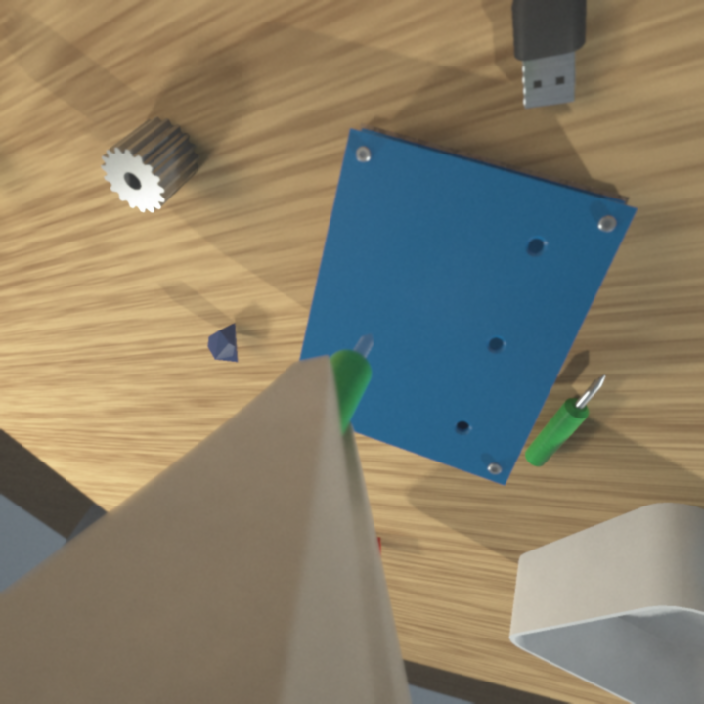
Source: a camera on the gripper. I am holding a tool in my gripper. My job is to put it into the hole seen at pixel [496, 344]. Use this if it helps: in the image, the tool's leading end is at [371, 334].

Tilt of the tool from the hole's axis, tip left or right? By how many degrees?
0.0 deg

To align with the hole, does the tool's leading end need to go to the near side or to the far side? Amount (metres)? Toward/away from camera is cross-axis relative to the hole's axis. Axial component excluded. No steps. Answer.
Far side, 0.0053 m

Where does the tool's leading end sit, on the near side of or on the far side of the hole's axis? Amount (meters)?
Near side, 0.0053 m

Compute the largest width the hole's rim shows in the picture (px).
15 px

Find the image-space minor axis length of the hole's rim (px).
13 px

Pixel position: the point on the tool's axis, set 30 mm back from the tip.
[340, 385]

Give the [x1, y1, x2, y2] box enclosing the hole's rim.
[488, 338, 503, 351]

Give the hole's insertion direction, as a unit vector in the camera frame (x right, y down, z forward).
[0.25, -0.38, 0.89]

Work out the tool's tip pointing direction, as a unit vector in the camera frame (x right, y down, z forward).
[0.25, -0.38, 0.89]

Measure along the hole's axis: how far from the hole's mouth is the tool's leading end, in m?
0.0289 m

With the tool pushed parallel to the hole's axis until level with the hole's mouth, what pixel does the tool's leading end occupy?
[391, 301]

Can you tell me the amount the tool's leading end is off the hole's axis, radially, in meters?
0.0344 m
